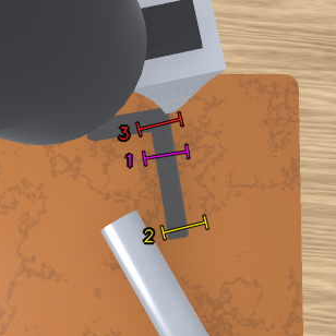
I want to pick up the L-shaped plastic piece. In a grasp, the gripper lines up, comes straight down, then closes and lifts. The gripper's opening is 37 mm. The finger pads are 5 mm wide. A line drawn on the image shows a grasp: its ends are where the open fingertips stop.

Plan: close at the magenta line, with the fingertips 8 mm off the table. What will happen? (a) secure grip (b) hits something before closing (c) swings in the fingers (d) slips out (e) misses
a
